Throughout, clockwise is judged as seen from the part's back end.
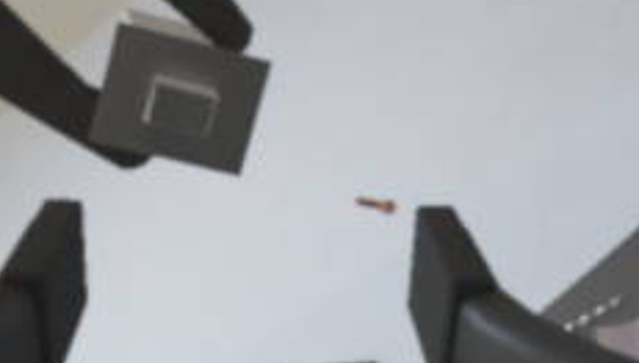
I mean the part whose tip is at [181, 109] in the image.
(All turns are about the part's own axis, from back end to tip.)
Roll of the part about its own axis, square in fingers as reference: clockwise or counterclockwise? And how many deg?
clockwise, 26°
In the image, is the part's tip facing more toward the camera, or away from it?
toward
